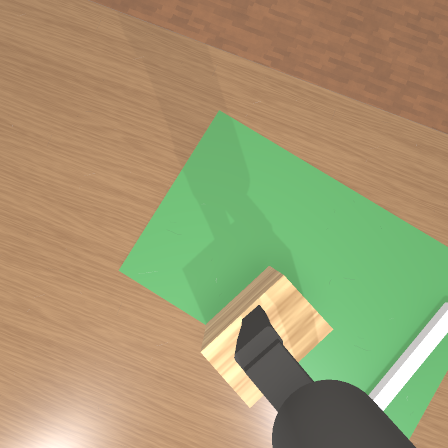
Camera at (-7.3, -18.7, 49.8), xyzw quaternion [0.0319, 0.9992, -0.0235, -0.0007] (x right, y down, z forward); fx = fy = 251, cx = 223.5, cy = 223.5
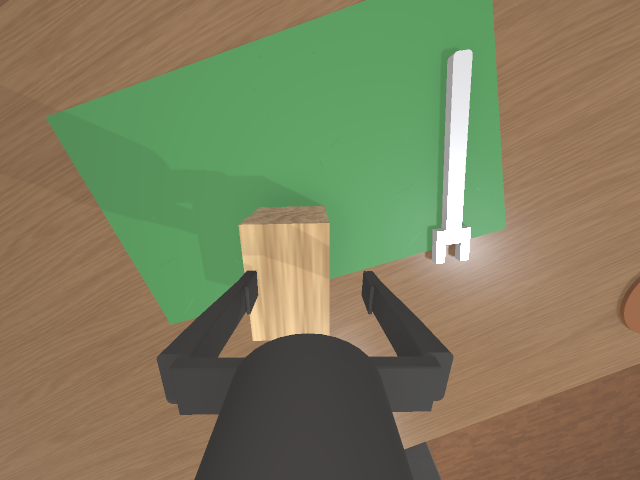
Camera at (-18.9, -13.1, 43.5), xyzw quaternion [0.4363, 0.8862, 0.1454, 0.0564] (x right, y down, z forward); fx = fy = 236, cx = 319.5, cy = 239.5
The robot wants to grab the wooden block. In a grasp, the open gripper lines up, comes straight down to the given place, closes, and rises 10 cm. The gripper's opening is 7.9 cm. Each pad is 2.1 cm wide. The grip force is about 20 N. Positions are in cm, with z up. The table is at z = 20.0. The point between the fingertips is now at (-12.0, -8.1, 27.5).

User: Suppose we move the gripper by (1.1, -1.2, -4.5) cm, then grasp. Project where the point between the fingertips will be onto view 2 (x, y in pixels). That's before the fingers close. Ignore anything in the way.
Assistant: (293, 261)

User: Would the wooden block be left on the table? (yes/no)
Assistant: no

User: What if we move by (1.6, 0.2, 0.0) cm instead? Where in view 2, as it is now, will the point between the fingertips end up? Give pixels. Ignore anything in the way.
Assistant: (299, 299)

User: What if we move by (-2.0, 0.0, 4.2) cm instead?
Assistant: (331, 293)
